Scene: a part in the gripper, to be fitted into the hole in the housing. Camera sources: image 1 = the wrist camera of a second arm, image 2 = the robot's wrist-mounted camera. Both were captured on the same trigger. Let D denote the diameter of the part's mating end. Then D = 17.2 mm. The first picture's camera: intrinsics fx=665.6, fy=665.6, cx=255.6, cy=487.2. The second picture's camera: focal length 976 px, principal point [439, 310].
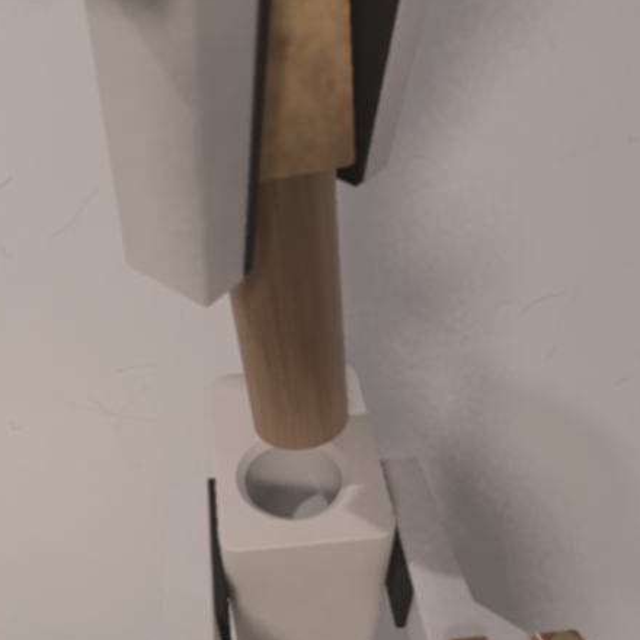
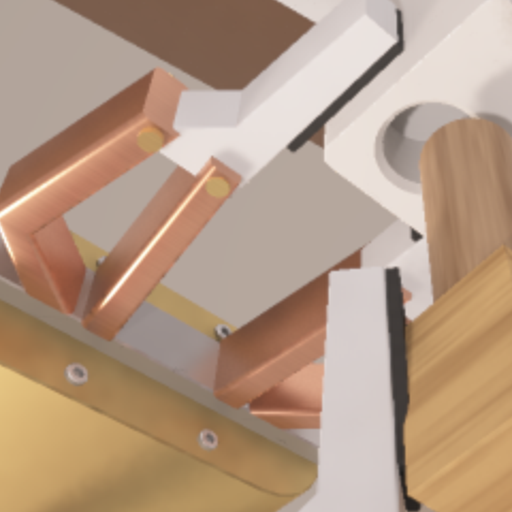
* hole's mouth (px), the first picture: [292, 474]
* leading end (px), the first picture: [300, 417]
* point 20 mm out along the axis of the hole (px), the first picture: [291, 393]
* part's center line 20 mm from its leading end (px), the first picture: [288, 321]
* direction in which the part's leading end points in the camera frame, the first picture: [0.14, 0.69, 0.71]
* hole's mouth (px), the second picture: [432, 149]
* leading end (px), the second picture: [468, 163]
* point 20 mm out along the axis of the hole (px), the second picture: [437, 220]
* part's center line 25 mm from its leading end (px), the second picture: [483, 242]
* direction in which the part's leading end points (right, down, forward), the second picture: [-0.07, -0.61, 0.79]
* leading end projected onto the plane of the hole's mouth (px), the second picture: [465, 136]
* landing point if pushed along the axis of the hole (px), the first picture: [300, 448]
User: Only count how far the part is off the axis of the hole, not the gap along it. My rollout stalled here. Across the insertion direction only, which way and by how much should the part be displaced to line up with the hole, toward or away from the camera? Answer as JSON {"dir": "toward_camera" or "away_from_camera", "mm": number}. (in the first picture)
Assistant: {"dir": "toward_camera", "mm": 6.4}
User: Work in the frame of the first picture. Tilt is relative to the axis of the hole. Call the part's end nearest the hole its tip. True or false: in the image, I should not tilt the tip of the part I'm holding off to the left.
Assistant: False
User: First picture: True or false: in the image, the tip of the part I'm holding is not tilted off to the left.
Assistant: True
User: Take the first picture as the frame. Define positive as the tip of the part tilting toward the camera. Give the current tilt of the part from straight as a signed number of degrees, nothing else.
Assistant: 5
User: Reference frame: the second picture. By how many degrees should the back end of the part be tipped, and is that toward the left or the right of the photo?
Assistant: 2°, toward the left.
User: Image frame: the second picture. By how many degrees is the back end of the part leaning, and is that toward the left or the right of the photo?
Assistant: 2°, toward the right.
